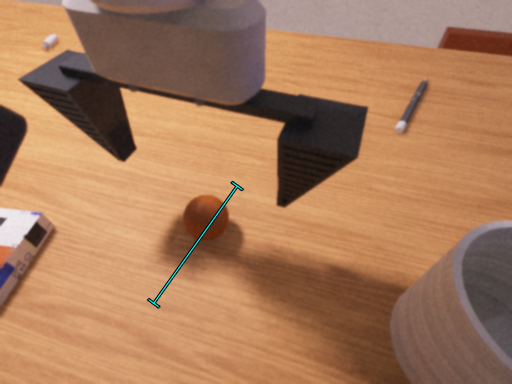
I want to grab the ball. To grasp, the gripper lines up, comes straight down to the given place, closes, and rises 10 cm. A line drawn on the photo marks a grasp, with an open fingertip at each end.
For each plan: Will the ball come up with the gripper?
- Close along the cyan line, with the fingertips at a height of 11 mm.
Yes.
